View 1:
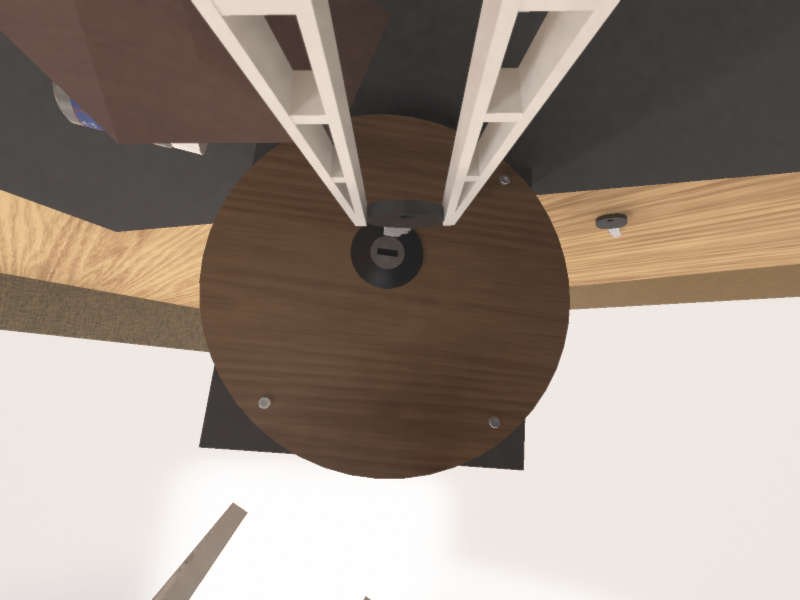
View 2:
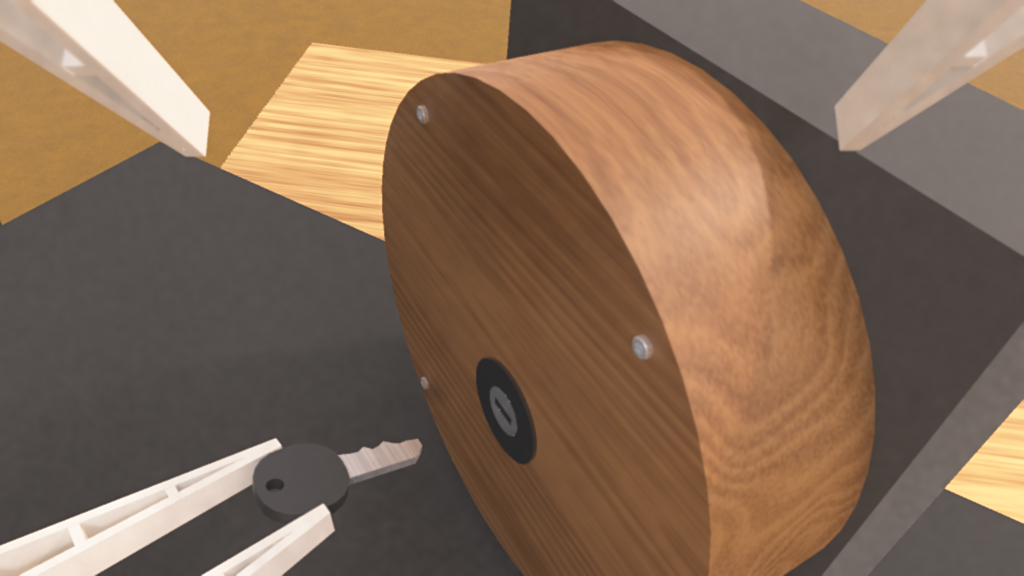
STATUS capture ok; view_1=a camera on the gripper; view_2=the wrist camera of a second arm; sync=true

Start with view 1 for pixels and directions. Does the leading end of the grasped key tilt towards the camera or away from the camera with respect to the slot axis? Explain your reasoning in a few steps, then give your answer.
If it were straight, the grasped key would be seen about 22° from end-on
It's seen about 10° from end-on
Its rear end leans 22 - 10 = 12° towards the camera, so its leading end points away from the camera
So: away

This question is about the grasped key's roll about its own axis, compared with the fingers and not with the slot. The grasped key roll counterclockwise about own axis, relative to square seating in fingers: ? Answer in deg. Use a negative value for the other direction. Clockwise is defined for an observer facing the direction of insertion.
-2

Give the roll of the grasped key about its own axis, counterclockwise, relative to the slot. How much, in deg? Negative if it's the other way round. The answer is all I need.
+6
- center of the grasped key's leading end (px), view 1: (394, 232)
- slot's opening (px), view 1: (387, 252)
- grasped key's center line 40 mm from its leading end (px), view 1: (409, 207)
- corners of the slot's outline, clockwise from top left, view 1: (377, 247), (398, 250), (397, 257), (376, 254)
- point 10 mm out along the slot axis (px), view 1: (390, 244)
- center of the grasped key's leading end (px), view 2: (419, 445)
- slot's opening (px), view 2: (503, 411)
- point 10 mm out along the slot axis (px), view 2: (470, 425)
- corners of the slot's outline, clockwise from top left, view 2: (495, 396), (511, 419), (510, 426), (494, 403)
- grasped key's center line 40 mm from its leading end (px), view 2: (260, 494)
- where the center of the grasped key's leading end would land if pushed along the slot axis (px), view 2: (503, 409)
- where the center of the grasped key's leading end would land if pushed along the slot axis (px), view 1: (387, 254)
